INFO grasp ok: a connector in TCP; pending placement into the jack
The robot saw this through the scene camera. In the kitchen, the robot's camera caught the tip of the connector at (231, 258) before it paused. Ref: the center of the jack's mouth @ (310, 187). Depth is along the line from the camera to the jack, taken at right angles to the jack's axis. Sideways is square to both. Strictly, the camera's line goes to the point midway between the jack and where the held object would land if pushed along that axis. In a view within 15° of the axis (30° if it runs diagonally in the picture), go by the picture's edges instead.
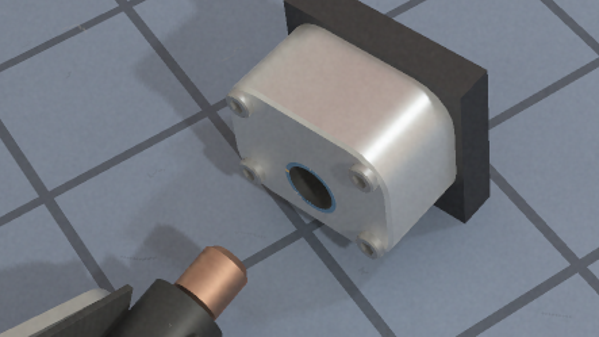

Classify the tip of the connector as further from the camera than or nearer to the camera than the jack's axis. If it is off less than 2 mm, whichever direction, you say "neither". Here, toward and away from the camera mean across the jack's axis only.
further
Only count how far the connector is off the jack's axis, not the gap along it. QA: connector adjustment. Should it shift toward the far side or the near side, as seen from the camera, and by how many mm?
Near side, 4.4 mm
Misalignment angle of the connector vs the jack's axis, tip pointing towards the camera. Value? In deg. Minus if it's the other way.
7.4
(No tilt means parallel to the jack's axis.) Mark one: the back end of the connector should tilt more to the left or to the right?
left
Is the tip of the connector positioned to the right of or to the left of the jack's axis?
left
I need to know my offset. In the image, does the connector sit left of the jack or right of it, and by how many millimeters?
Left of it, 1.3 mm
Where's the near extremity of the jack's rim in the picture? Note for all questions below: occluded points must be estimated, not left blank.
(319, 179)
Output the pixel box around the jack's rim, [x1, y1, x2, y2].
[289, 166, 332, 209]
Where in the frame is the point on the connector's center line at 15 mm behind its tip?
(185, 312)
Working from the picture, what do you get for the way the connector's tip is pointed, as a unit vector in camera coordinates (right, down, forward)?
[0.61, -0.68, 0.41]
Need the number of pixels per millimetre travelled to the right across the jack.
4.6
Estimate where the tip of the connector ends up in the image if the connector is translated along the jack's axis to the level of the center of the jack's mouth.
(300, 189)
